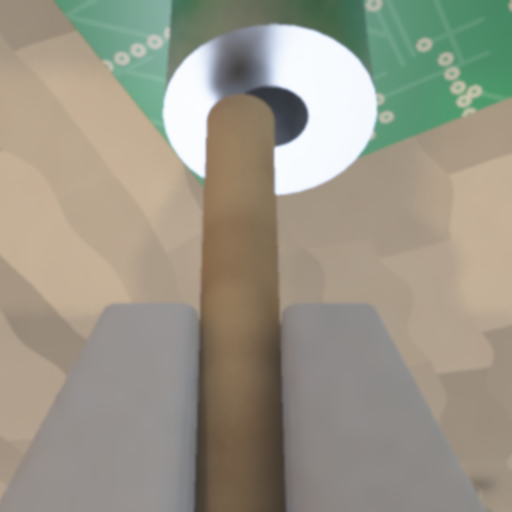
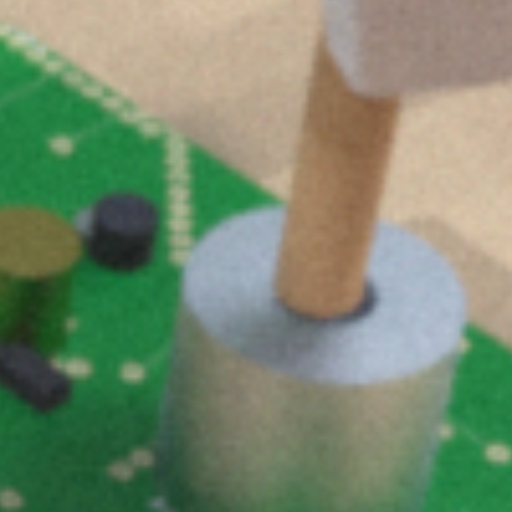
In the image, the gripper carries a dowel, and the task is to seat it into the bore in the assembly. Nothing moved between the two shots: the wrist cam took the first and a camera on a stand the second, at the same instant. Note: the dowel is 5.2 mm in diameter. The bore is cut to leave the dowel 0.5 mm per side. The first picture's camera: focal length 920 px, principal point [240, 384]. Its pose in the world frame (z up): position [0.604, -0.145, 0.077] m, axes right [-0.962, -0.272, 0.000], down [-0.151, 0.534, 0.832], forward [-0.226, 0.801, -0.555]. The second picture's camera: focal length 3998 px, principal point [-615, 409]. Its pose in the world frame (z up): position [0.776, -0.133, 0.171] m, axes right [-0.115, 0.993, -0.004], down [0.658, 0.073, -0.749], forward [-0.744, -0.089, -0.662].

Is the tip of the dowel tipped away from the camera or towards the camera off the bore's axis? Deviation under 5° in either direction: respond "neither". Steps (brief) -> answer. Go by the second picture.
If it were straight, the dowel would be seen about 51° from end-on
It's seen about 51° from end-on
Its back end leans 51 - 51 = 0°
Answer: neither

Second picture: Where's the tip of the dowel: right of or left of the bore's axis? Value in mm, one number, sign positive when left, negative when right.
0.5

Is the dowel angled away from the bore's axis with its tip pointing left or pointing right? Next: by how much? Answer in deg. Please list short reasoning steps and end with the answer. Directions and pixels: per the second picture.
Tip at [317, 288]
10 mm back along its center line: [343, 152]
If it were straight, that would be at [343, 152]
The difference has a component of 0.0 px right
At about 18.11 px/mm, that's 0.0 / 18.11 = 0.0 mm
Its back end leans asin(0.0 / 10) = 0° that way
Answer: 0°

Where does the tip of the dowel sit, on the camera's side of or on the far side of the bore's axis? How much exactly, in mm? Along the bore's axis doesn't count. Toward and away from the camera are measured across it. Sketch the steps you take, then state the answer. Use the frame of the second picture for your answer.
The second picture: tip at [317, 288], bore at [324, 292]
The first picture: tip at [240, 122], bore at [269, 117]
Let g be the gap along the axis, d the offset away from the second picture's camera, and s the offset to the right in the second picture
s ≈ -0.5 mm
In the second picture it looks 0.1 mm out along the axis: 0.78 g + 0.62 d = 0.1
In the first picture it looks -2.3 mm across the axis (right is positive): 0.88 d - 0.48 s = -2.3
Solving: g = 2.4 mm, d = -2.9 mm
Answer: Camera's side, 2.9 mm

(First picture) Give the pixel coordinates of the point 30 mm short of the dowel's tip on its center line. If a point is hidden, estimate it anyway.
[240, 477]

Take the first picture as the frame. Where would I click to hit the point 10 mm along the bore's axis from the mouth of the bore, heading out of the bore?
[272, 211]

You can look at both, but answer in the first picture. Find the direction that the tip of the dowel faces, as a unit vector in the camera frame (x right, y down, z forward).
[0.00, -0.83, 0.56]

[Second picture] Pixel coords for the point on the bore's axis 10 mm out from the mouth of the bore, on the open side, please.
[351, 158]

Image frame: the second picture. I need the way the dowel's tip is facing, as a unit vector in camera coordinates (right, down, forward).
[0.00, 0.75, 0.66]

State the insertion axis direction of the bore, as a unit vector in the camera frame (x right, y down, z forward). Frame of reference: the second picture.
[0.00, 0.75, 0.66]

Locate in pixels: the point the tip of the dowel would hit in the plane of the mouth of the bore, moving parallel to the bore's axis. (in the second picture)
[311, 320]

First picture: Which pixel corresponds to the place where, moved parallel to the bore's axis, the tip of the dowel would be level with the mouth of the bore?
[240, 100]

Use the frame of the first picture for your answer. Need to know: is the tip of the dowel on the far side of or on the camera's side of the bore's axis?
Camera's side

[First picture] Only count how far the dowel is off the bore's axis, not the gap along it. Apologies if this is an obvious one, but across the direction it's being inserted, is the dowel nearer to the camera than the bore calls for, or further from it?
nearer
